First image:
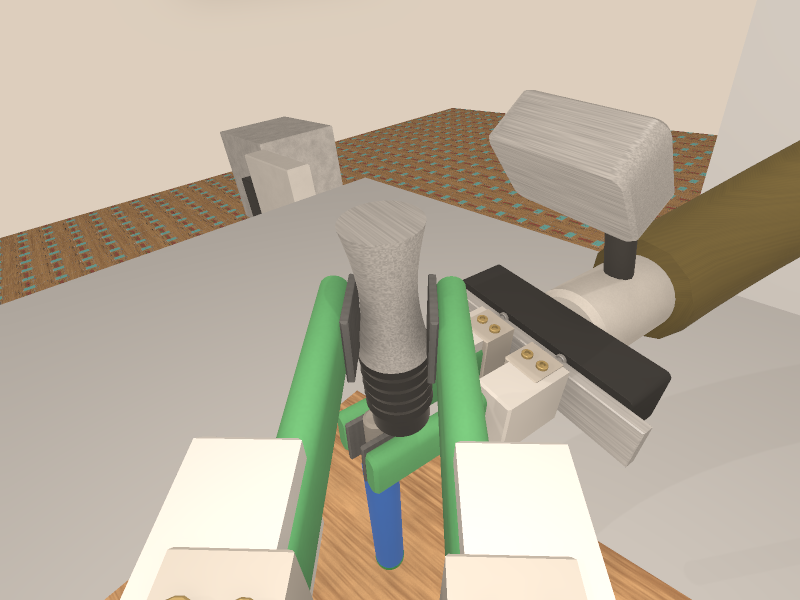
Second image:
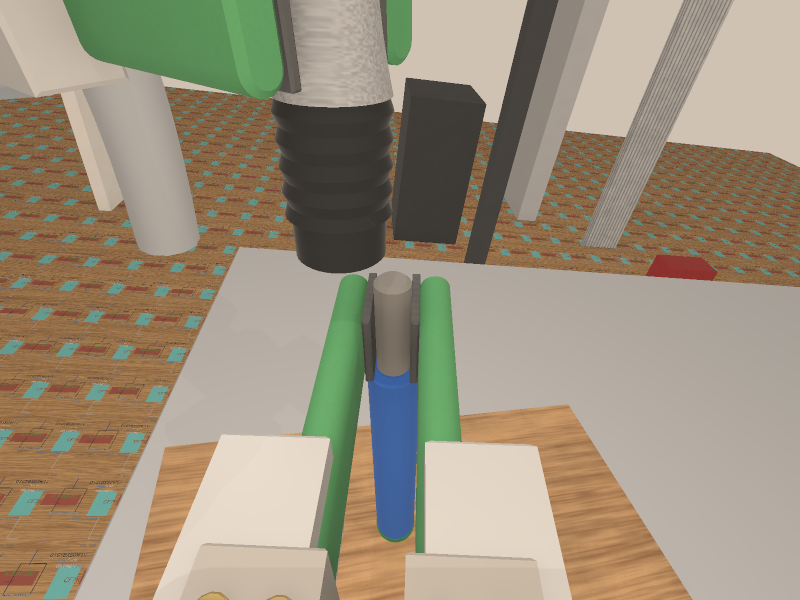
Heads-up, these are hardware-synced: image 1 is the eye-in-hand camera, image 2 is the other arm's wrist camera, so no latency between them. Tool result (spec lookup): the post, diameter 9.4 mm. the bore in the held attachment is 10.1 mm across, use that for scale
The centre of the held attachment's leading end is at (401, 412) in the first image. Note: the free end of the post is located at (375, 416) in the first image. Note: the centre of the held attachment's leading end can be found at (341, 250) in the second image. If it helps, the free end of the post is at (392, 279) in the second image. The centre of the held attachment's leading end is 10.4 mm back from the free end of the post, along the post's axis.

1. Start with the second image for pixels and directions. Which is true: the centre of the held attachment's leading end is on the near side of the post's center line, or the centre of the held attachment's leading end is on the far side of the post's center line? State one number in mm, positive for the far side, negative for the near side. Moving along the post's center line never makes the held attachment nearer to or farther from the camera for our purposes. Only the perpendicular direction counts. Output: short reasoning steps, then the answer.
The second image: leading end at (341, 250), post at (392, 279)
The first image: leading end at (401, 412), post at (375, 416)
Let g be the gap along the axis, d the offset away from the second image's camera, and s the offset to the right in the second image
s ≈ -11.2 mm
In the second image it looks 6.3 mm out along the axis: 0.82 g + 0.57 d + 0.04 s = 6.3
In the first image it looks 0.1 mm out along the axis: 0.59 g - 0.45 d + 0.67 s = 0.1
Solving: g = 10.5 mm, d = -3.2 mm
Answer: -3.2
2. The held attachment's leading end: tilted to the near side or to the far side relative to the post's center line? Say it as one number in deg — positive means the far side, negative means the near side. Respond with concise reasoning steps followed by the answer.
If it were straight, the held attachment would be seen about 59° from end-on
It's seen about 61° from end-on
Its tail end leans 61 - 59 = 2° to the far side, so its leading end points to the near side
Answer: -2
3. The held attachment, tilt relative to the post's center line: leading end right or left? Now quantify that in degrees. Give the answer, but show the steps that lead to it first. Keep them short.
Leading end at (341, 250)
30 mm back along its center line: (333, 102)
If it were straight, that would be at (327, 103)
The difference has a component of 5.1 px right
At about 5.71 px/mm, that's 5.1 / 5.71 = 0.9 mm
Its tail end leans asin(0.9 / 30) = 2° that way, so its leading end points left
Answer: 2° left
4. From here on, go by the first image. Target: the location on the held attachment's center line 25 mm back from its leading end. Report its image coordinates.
(395, 361)
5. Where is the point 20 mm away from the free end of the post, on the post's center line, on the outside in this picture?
(371, 379)
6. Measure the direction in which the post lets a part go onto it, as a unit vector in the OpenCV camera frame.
[0.03, 0.78, 0.63]
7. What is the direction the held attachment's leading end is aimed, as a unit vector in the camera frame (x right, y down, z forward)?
[0.07, 0.78, 0.62]
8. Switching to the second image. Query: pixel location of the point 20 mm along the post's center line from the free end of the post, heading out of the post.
(391, 201)
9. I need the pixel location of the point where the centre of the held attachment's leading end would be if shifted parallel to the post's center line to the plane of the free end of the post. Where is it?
(345, 289)
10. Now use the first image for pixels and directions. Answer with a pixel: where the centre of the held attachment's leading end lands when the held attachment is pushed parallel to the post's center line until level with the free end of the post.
(402, 430)
